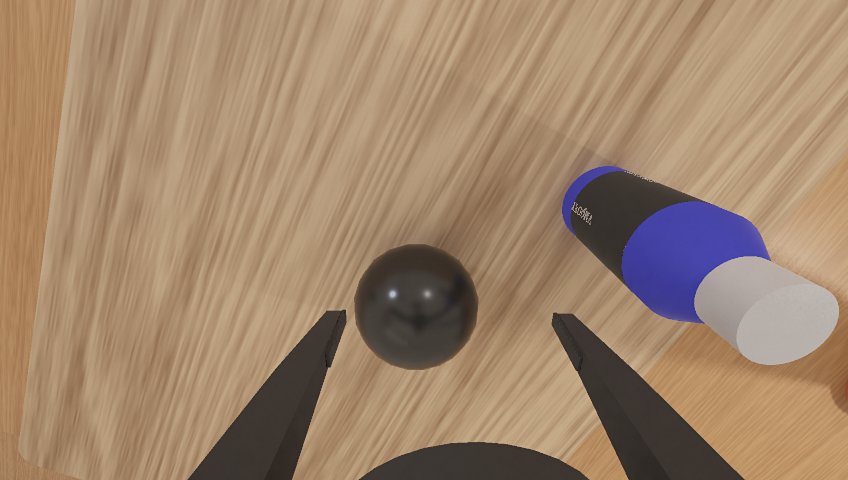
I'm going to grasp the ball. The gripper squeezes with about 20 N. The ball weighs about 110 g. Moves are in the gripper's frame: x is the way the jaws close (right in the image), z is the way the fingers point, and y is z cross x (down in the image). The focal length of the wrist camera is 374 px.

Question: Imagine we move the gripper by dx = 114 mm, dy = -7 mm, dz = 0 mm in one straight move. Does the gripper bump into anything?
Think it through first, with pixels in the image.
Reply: Path of the gripper's tip: [449, 316] to [723, 306]
Height above the table: 84 mm to 84 mm
After 33 mm, a finger hits the bottle at [658, 314].
Answer: Yes
